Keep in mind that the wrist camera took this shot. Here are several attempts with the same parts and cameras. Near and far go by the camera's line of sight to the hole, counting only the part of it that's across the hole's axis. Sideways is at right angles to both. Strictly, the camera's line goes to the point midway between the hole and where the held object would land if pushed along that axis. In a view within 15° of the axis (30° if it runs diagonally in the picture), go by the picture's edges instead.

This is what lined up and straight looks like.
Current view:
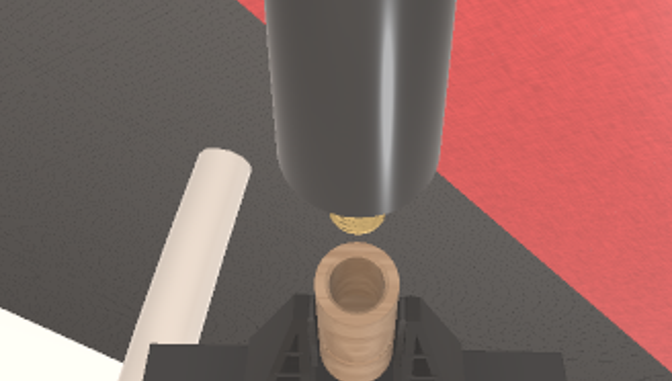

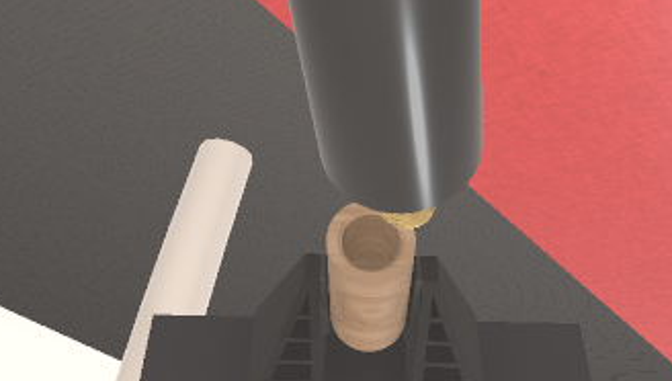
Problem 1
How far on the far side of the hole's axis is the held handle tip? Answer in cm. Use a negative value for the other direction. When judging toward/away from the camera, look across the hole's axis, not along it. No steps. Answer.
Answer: -0.14
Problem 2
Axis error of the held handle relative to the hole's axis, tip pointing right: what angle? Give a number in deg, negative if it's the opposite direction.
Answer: 6.2
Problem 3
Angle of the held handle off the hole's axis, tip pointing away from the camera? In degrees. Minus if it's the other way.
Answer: 1.4
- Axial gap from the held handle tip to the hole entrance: 1.66 cm

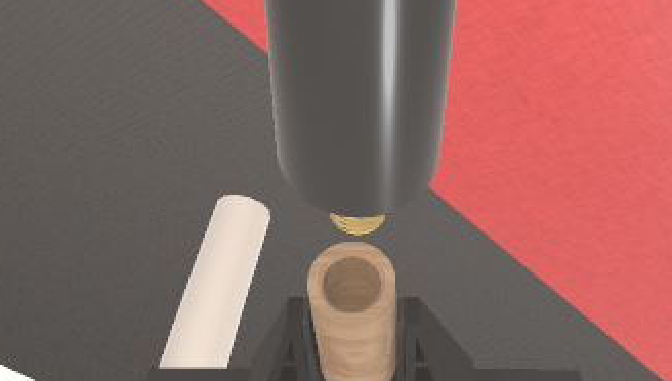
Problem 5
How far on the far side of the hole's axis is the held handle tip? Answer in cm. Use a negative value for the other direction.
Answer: 0.04
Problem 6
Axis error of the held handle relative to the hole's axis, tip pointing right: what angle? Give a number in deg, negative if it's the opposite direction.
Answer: -2.2
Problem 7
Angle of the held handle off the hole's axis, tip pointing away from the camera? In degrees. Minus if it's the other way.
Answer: 4.4
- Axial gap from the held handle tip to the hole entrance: 2.29 cm

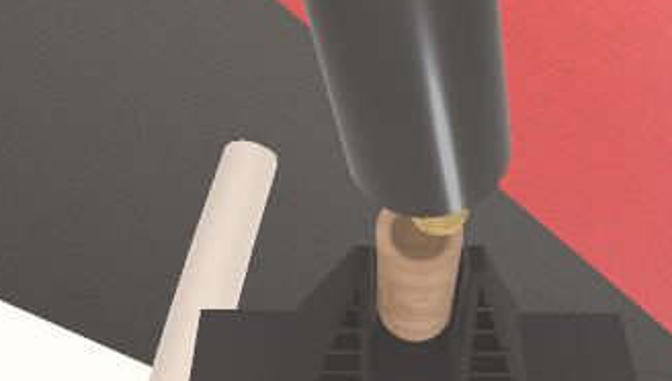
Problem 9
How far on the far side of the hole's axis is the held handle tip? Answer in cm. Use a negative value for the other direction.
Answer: -0.60
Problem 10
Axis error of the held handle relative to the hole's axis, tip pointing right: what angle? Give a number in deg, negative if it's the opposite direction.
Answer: 8.4
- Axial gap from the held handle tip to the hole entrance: 1.94 cm

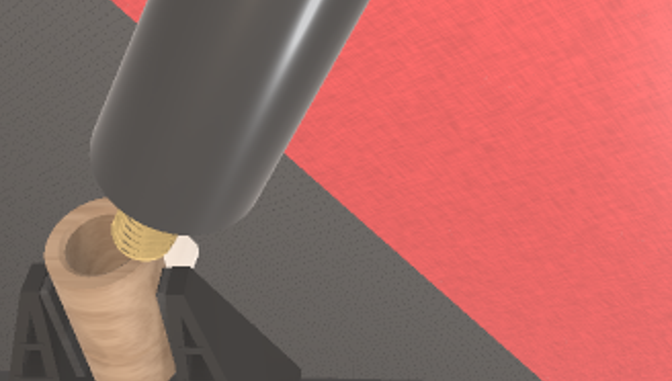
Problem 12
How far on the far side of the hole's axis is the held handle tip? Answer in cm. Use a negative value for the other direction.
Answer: -0.34
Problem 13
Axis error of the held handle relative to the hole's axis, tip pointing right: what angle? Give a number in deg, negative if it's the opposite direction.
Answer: -22.1
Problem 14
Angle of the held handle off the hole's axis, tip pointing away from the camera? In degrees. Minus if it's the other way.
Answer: 12.5
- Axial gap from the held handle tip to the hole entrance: 0.21 cm

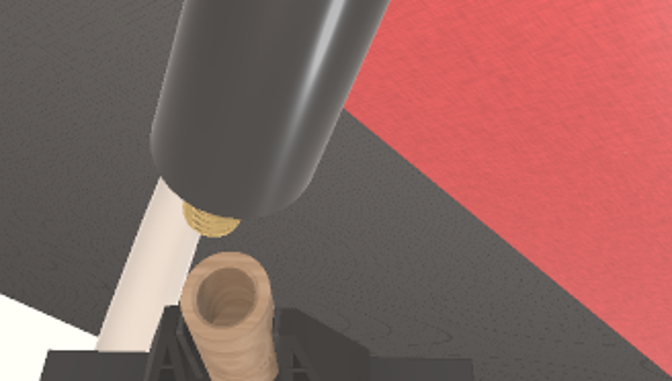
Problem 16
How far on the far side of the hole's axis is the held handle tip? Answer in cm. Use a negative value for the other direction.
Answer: 0.23
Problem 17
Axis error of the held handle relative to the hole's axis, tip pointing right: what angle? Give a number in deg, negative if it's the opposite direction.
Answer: -17.6
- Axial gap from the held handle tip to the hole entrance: 2.64 cm

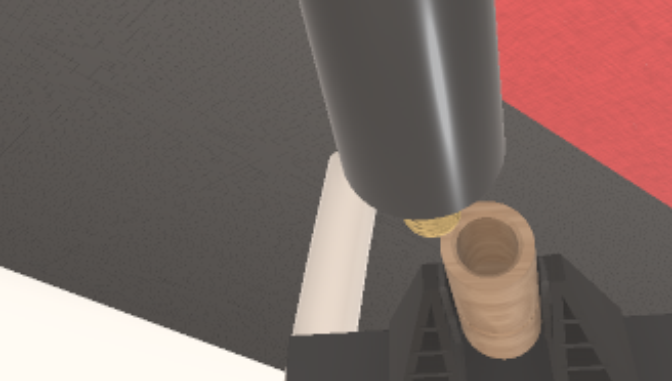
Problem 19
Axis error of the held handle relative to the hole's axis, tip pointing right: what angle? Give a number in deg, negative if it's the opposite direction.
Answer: -3.2
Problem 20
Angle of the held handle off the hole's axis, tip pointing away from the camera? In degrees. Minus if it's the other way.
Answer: -0.4
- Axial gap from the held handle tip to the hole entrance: 1.42 cm

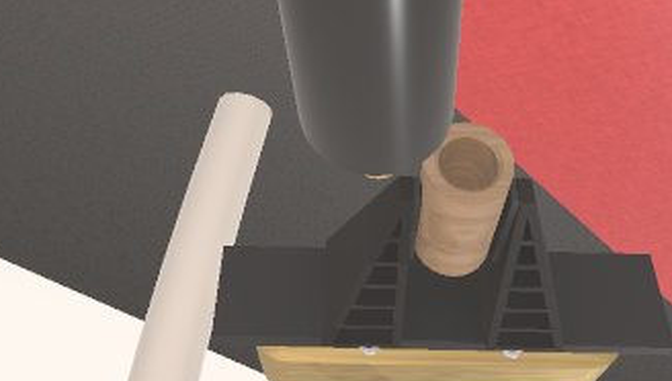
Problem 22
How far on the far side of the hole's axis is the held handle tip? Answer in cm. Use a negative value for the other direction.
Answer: -0.49
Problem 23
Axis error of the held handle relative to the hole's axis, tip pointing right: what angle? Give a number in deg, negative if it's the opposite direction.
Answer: 1.6
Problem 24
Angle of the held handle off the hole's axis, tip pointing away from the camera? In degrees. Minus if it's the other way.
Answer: 6.5
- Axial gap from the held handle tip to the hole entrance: 0.54 cm
